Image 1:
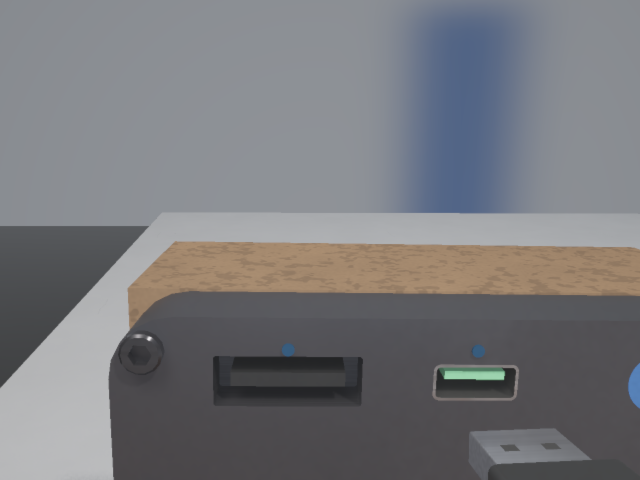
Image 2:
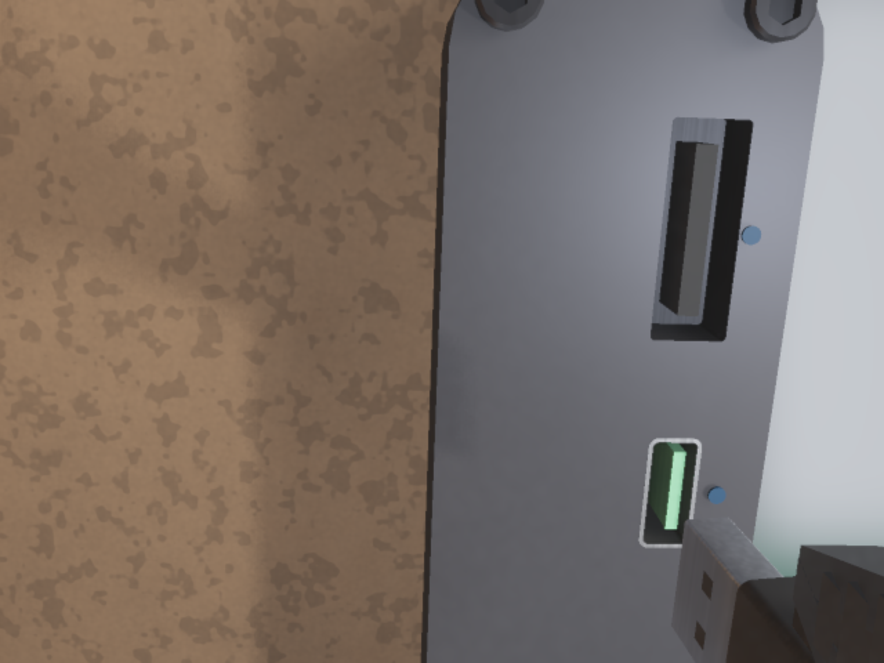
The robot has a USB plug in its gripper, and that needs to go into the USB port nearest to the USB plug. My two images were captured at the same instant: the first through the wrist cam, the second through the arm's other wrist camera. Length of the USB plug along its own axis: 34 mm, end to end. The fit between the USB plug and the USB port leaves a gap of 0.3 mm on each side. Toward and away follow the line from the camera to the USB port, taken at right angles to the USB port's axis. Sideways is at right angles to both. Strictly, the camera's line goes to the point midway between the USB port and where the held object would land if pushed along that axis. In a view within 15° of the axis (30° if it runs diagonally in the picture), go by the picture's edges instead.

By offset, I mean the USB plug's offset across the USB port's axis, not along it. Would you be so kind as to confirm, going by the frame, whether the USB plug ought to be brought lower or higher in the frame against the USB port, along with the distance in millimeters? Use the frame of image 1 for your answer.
Higher, 2.0 mm

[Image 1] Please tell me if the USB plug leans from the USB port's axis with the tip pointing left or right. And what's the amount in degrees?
Left, 3 degrees

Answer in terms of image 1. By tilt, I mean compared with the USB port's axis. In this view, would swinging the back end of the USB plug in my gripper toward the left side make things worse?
No

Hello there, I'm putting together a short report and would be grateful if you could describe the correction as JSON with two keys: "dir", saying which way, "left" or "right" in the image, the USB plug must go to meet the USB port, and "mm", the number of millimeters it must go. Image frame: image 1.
{"dir": "left", "mm": 0.7}

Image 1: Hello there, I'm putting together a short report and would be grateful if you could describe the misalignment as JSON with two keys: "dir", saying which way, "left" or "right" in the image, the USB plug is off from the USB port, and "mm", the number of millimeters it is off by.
{"dir": "right", "mm": 0.7}

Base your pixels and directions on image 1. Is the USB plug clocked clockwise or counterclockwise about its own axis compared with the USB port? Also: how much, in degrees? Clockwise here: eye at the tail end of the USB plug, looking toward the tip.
Counterclockwise, 1 degree

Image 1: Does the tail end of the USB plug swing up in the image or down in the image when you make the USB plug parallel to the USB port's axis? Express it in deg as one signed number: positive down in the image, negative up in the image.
6

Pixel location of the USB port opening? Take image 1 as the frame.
(475, 382)

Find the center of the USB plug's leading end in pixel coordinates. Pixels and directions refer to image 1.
(511, 445)

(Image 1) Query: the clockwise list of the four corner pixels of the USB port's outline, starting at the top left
(437, 367), (516, 367), (513, 397), (435, 397)

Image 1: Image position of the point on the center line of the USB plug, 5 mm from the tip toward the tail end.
(527, 461)

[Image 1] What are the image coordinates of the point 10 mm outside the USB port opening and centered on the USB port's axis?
(495, 412)

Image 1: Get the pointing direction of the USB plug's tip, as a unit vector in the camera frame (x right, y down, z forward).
[-0.09, -0.09, 0.99]

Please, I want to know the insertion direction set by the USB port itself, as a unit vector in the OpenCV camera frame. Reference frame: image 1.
[-0.03, -0.20, 0.98]

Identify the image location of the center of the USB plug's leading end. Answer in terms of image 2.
(698, 571)

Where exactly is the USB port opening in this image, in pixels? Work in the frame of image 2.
(669, 493)

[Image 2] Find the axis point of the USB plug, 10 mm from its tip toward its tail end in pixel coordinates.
(751, 640)

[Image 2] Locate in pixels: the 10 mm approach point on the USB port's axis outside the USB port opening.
(700, 537)

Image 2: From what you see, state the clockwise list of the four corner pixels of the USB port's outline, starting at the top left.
(653, 441), (698, 442), (685, 544), (642, 543)

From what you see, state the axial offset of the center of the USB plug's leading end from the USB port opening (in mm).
15.3 mm

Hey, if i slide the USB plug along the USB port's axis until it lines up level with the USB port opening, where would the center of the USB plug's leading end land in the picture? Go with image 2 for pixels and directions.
(651, 499)

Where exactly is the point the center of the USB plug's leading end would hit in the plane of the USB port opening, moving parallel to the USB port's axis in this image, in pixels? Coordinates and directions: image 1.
(479, 394)

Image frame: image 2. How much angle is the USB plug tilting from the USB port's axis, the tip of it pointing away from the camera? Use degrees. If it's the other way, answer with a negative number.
-6

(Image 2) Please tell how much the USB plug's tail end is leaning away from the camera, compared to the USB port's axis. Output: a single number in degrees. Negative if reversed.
6
